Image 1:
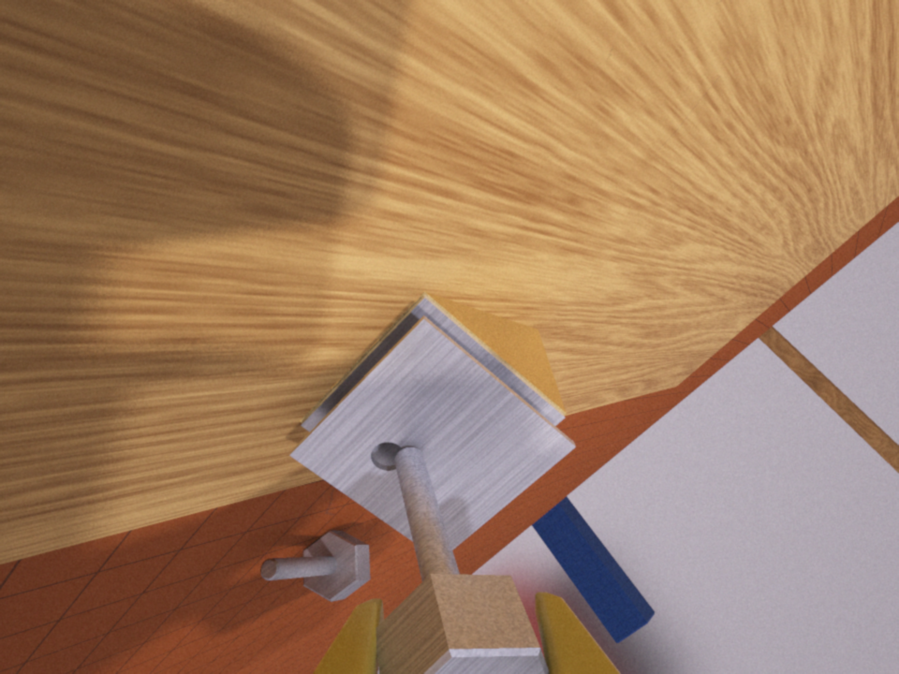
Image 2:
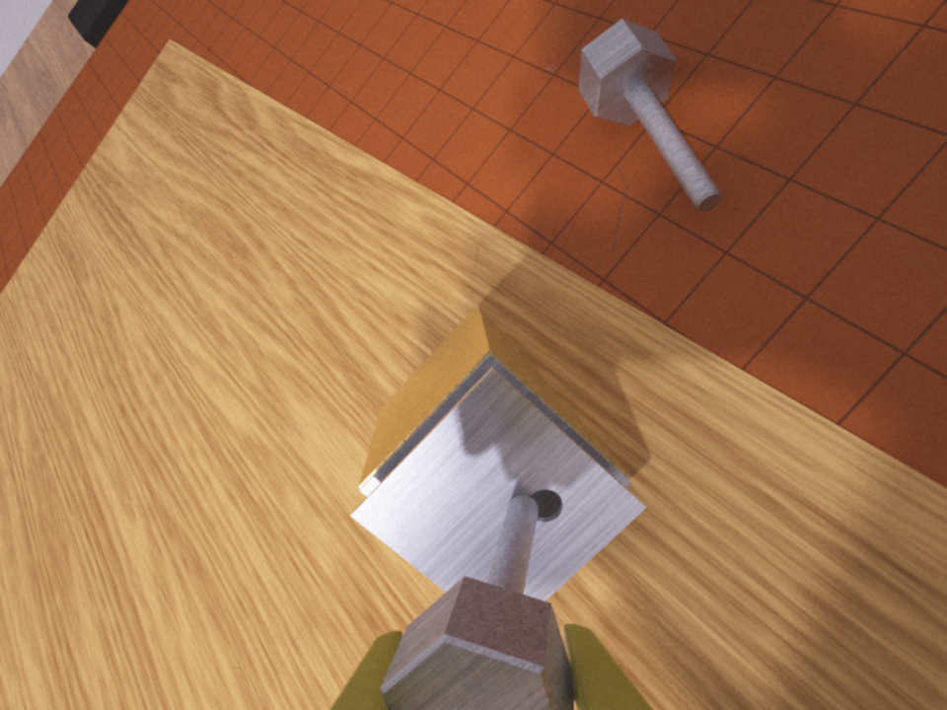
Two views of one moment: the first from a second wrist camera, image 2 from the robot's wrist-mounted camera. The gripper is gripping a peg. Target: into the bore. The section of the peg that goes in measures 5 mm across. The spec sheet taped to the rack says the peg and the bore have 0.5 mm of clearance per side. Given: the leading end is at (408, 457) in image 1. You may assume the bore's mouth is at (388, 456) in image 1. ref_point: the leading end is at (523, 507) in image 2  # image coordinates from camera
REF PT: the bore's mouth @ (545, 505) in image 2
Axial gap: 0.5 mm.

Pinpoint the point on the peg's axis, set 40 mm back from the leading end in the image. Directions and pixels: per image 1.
(462, 659)

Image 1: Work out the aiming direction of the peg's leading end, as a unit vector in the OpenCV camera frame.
[-0.20, -0.40, 0.89]

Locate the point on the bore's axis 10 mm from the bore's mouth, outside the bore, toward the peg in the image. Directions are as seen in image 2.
(552, 536)

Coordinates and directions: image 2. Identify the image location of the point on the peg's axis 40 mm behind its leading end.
(483, 678)

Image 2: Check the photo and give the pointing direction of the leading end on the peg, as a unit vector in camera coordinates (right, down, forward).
[0.19, -0.23, 0.95]

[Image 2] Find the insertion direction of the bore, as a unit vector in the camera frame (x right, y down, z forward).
[0.00, -0.24, 0.97]

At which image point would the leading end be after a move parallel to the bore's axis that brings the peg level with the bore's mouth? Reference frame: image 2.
(523, 506)

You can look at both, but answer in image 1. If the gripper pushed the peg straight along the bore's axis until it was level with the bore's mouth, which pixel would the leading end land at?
(408, 456)

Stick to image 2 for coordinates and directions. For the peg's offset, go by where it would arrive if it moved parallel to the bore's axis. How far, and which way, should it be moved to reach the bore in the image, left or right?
4 mm right

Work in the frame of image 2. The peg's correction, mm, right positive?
4 mm

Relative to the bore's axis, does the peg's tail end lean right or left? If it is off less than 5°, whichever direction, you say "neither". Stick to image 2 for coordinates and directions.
Left

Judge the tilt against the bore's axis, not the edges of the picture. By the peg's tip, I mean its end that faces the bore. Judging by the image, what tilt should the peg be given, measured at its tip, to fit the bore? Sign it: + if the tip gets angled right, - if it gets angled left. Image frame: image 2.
-11°

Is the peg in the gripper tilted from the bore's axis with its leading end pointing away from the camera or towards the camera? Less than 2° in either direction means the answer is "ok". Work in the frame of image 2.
Away

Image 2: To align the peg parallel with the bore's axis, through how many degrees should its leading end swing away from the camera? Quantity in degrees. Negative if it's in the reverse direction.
-3
